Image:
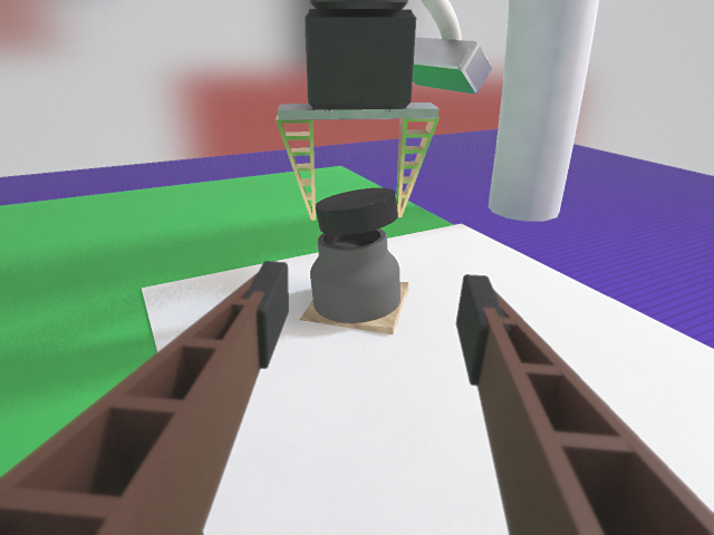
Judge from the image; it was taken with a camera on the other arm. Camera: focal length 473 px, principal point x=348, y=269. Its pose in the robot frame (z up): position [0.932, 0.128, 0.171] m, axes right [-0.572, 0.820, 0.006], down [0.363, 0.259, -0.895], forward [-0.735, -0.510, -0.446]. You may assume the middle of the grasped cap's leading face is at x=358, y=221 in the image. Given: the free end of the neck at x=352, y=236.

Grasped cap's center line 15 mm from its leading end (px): x=354, y=199
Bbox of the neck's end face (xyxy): [318, 224, 385, 249]
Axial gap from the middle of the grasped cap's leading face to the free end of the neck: 11.2 mm
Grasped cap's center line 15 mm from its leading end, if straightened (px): x=357, y=199
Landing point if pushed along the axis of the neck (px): x=359, y=238

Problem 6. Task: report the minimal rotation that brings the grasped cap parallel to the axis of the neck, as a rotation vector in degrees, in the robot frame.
[-7, 0, 0]

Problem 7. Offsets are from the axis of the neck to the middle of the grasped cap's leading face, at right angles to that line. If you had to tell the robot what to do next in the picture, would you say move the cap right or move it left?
I'd say move it left.

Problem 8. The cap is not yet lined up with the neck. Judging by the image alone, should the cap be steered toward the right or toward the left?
Toward the left

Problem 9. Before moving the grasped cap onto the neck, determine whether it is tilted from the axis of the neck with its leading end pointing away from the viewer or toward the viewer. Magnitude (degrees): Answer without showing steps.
Toward, 4 deg

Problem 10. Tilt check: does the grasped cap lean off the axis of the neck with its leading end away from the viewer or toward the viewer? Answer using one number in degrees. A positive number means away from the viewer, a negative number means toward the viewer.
-4

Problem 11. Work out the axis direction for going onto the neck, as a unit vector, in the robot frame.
[-0.03, 0.08, -1.00]
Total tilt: 7 deg
